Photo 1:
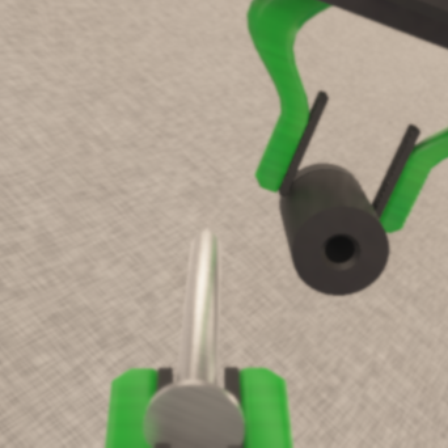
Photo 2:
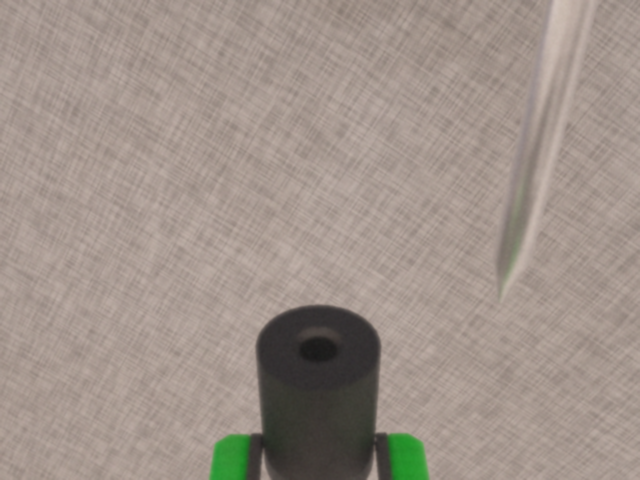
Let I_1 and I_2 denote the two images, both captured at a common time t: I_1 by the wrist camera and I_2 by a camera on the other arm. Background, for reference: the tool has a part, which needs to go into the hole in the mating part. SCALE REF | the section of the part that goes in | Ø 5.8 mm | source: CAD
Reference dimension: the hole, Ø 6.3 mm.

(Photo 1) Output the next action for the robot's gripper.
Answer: Swing the part's tail end 2.2° right, pivoting on its tip. Move the part 25 mm right and 14 mm away from the camera. Then push it straight in.
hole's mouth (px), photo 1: (340, 252)
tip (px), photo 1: (207, 228)
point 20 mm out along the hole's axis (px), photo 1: (358, 298)
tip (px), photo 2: (500, 301)
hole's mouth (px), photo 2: (318, 344)
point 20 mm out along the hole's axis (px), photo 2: (317, 241)
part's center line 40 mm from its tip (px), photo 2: (560, 49)
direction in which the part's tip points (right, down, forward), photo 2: [-0.04, 0.84, 0.54]
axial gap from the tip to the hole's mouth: 7 mm
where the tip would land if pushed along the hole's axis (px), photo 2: (493, 335)
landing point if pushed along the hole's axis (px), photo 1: (206, 214)
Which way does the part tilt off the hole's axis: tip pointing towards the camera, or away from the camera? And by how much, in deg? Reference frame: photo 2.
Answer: towards, 1.1°
